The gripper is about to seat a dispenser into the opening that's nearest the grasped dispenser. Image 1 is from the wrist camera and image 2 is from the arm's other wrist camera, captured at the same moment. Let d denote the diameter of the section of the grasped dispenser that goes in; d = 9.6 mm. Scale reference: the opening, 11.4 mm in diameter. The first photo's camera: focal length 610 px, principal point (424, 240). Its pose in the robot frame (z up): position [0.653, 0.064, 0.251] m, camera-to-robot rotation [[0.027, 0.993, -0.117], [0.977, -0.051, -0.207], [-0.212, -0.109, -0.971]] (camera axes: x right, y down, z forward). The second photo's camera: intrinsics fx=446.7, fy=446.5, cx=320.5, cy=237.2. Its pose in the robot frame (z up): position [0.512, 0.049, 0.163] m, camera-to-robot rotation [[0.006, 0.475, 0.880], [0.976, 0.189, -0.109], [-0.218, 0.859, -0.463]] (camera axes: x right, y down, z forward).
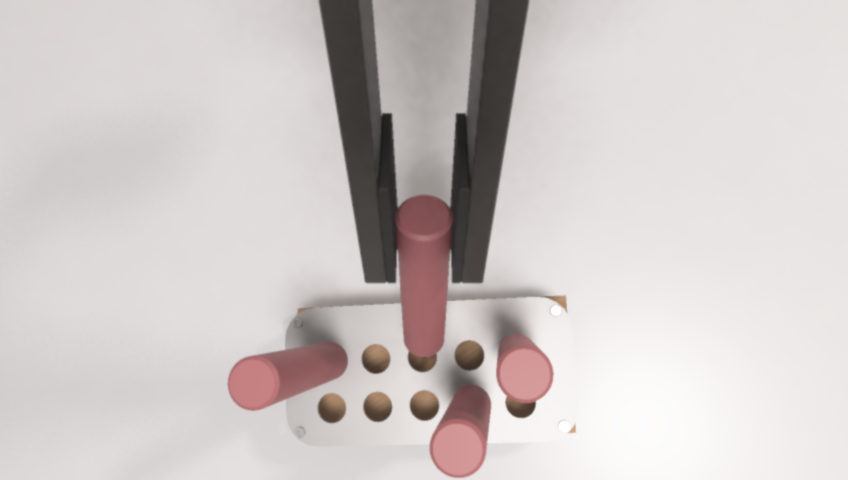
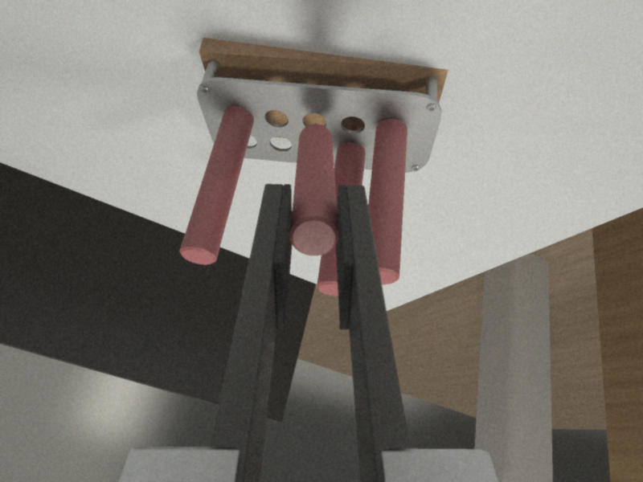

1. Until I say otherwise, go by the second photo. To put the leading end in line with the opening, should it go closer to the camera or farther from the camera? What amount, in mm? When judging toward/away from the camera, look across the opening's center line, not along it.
0.3 mm farther
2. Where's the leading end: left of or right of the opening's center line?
right
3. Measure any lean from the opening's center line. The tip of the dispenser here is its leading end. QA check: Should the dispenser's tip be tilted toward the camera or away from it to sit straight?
The tip should be tilted 28° toward the camera.
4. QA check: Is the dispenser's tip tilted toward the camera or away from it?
The tip is tilted 28° away from the camera.
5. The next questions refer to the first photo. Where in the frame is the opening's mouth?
(422, 357)
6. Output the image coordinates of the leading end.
(423, 357)
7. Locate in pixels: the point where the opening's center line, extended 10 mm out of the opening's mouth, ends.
(418, 359)
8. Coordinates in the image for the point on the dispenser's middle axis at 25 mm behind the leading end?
(423, 328)
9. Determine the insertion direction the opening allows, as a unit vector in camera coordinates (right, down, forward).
[0.13, 0.11, 0.99]
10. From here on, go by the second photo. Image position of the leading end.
(315, 125)
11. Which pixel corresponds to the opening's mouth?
(314, 122)
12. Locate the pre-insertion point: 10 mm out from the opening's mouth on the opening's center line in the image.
(311, 138)
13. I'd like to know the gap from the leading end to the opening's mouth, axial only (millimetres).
1.9
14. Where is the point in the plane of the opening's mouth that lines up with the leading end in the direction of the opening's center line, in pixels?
(316, 122)
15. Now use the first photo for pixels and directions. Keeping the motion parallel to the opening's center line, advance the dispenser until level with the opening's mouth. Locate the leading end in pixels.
(424, 356)
